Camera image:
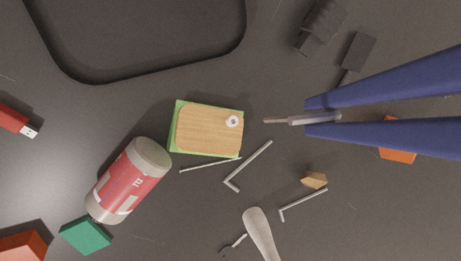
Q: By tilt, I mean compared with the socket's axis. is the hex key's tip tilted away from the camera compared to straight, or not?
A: yes
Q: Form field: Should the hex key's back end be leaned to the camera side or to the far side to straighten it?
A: The back end should be leaned 2.0° to the far side.
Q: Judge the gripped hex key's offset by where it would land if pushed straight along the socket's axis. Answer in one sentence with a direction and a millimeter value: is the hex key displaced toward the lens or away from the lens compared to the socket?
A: It is displaced 3.1 mm away from the lens.
